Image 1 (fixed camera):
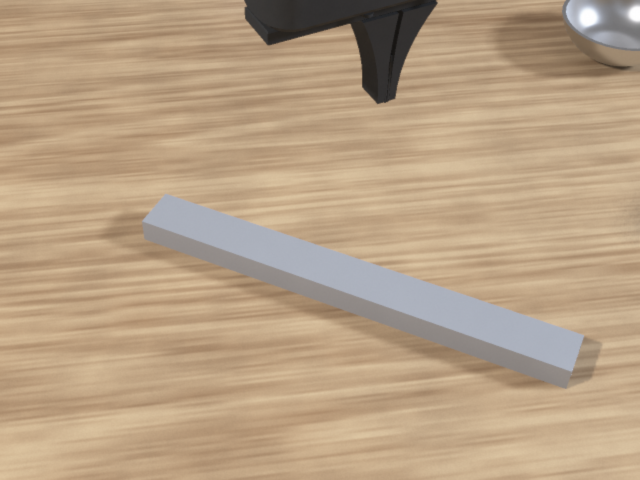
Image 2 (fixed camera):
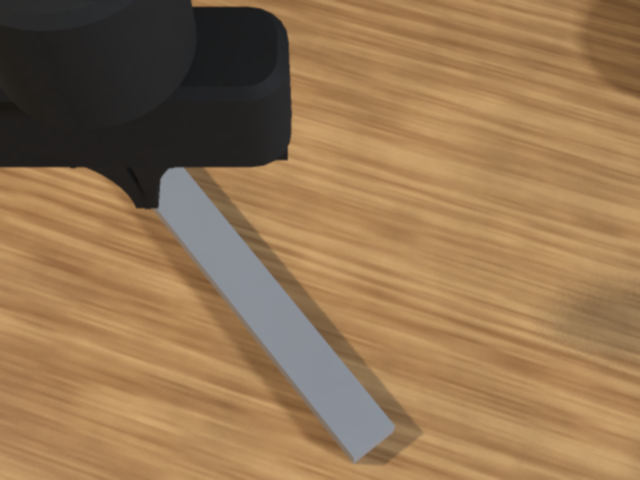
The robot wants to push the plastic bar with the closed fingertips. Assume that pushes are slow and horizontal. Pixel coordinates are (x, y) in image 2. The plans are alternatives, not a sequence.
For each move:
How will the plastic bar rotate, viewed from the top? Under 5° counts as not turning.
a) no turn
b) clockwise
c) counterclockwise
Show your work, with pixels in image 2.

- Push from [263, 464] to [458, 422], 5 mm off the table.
Center of mass: [228, 264]
Looking along the push, its line passes 116 mm right of the center of mass.
Pushing on the right turns it counterclockwise.
Answer: c

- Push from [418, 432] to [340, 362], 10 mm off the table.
Center of mass: [228, 264]
The line of the push goes through the center of mass.
That leaves almost no lever to turn it.
Answer: a

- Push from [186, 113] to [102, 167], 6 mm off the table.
Center of mass: [228, 264]
Looking along the push, its line passes 99 mm right of the center of mass.
Pushing on the right turns it counterclockwise.
Answer: c

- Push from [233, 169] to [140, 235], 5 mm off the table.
Center of mass: [228, 264]
Looking along the push, its line passes 48 mm right of the center of mass.
Pushing on the right turns it counterclockwise.
Answer: c

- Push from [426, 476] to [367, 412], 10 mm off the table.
Center of mass: [228, 264]
The line of the push goes through the center of mass.
That leaves almost no lever to turn it.
Answer: a

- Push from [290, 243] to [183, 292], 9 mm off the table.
Center of mass: [228, 264]
Looking along the push, its line passes 5 mm left of the center of mass.
Pushing on the left turns it clockwise.
Answer: b

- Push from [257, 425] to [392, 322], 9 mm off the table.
Center of mass: [228, 264]
Looking along the push, its line passes 86 mm right of the center of mass.
Pushing on the right turns it counterclockwise.
Answer: c

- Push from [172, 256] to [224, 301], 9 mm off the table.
Center of mass: [228, 264]
Looking along the push, its line passes 18 mm right of the center of mass.
The fingertip meets that side 79° from head-on, so it slides along it, and the force ends up near the center of mass.
Answer: a
